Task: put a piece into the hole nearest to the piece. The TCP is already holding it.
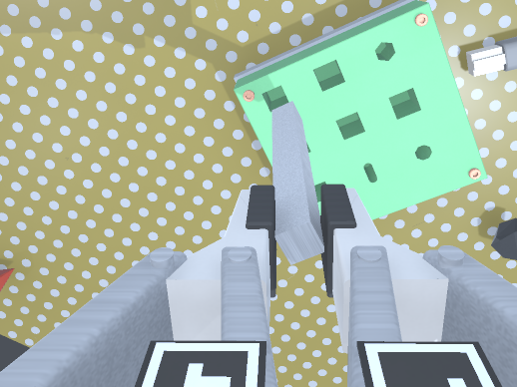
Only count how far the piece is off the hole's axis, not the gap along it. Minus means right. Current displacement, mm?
-5.0 mm

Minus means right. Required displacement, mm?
5.0 mm

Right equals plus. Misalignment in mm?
5.0 mm

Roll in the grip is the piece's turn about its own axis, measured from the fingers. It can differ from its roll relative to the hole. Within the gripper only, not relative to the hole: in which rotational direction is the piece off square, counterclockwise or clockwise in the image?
Counterclockwise

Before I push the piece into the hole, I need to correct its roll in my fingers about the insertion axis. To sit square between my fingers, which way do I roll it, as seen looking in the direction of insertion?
Clockwise

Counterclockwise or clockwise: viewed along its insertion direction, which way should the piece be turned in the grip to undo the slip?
It should be turned clockwise in the grip.

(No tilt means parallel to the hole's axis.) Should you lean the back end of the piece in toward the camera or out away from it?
toward

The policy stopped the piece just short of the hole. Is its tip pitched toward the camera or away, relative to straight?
Its tip is pitched toward the camera.

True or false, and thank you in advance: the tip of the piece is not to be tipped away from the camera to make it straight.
False

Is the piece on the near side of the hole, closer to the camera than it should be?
No

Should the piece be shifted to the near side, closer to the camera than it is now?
Yes
